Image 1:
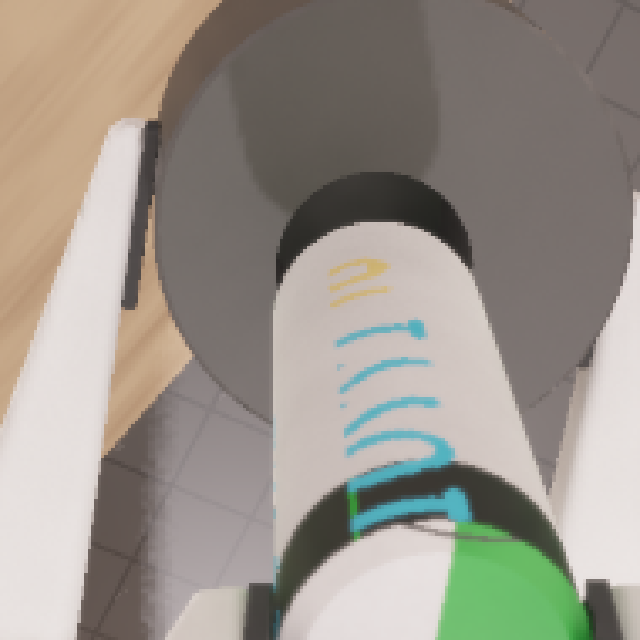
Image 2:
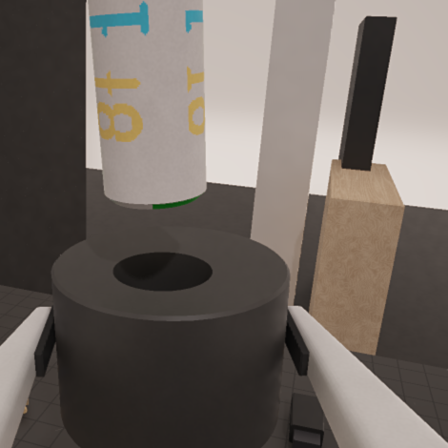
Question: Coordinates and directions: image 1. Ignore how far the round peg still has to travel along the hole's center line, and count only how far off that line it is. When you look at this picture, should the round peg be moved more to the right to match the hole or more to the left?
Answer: right
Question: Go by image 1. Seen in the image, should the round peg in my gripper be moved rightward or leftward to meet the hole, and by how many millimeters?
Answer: Rightward, 2.0 mm
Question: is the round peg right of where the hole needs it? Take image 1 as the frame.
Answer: no
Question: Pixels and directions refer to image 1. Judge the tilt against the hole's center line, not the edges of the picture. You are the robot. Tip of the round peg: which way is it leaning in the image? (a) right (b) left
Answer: a
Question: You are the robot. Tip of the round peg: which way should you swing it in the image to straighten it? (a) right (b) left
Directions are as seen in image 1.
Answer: b
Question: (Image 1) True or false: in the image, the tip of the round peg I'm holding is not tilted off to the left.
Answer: True
